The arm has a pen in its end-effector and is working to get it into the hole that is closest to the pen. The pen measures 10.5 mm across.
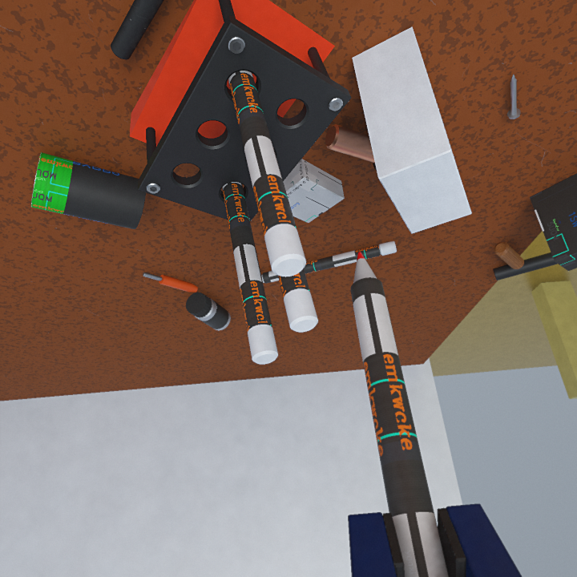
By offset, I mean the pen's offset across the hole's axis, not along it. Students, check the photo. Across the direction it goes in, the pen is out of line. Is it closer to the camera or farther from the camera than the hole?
Farther
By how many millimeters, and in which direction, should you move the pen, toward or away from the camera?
2.3 mm toward the camera
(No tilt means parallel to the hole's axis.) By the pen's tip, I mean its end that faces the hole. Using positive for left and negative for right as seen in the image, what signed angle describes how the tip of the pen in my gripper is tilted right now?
-7°
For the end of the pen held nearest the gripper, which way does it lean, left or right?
left
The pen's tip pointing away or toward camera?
away
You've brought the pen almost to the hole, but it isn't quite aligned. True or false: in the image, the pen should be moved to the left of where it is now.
True
